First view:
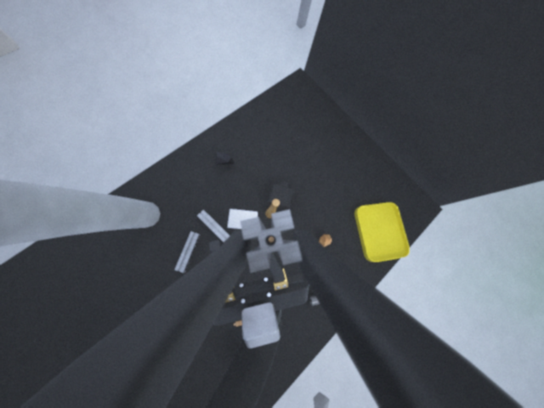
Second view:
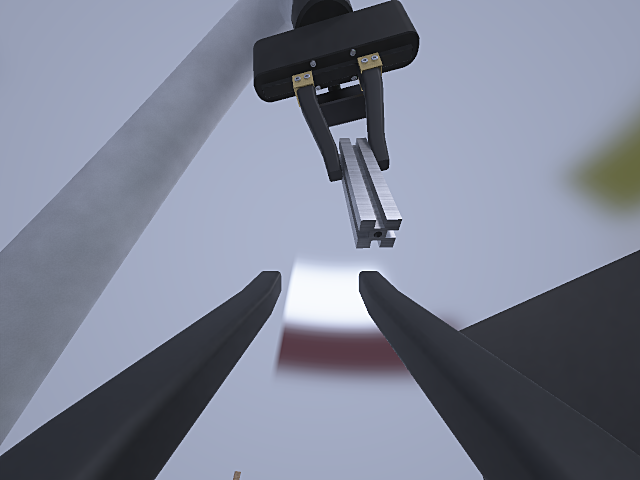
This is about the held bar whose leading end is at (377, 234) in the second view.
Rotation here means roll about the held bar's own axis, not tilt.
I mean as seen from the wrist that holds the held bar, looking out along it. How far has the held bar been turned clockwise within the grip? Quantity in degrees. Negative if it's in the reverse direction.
-13
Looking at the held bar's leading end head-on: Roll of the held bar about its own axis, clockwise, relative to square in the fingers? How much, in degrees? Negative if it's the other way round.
13
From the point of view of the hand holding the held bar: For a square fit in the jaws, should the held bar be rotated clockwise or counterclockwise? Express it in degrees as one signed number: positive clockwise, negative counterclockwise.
13
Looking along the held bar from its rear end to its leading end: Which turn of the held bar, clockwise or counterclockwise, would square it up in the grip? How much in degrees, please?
13 deg clockwise
